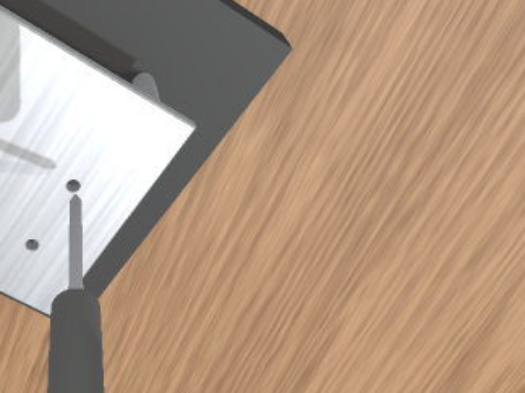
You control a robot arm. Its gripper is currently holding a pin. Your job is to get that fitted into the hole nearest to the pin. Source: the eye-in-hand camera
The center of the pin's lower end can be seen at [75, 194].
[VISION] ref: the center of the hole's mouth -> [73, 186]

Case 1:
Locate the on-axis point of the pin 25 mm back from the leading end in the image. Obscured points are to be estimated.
[75, 258]
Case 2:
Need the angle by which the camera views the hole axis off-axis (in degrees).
27
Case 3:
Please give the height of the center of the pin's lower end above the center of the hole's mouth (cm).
0.9
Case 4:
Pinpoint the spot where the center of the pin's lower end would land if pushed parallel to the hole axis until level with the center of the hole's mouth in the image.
[74, 173]
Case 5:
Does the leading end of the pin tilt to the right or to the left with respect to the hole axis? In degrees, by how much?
2° right
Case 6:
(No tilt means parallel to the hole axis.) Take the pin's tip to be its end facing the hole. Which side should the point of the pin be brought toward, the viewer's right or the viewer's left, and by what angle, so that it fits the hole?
The viewer's left, 2°
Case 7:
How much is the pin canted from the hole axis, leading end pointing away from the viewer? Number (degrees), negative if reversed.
+3
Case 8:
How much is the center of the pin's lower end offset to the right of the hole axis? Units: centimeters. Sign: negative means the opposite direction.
0.0
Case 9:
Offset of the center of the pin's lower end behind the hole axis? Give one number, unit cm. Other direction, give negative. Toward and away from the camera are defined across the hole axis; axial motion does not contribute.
-0.3
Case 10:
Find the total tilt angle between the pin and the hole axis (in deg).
4
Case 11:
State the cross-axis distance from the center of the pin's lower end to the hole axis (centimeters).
0.3
